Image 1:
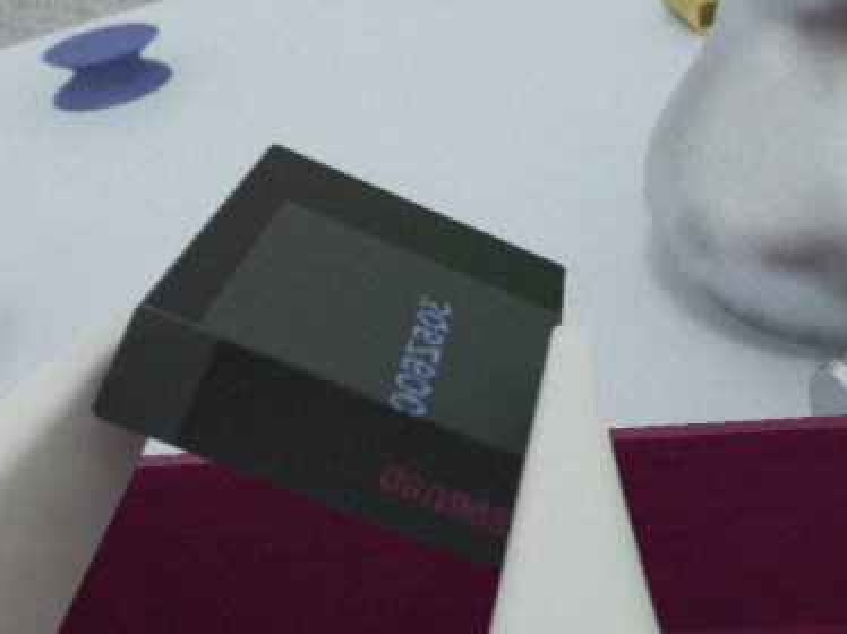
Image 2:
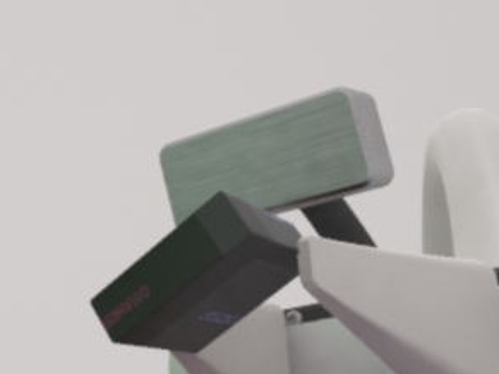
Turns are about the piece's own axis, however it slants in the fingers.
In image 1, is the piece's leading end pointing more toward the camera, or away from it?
Away

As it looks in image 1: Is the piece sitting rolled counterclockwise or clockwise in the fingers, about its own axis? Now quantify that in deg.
Clockwise, 25.7°

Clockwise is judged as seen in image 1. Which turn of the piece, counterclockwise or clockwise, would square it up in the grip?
Counterclockwise

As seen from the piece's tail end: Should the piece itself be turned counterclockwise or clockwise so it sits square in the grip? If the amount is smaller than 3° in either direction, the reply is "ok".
Counterclockwise

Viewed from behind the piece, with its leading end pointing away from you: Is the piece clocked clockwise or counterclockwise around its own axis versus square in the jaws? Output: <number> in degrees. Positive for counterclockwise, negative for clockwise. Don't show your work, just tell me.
-25.7
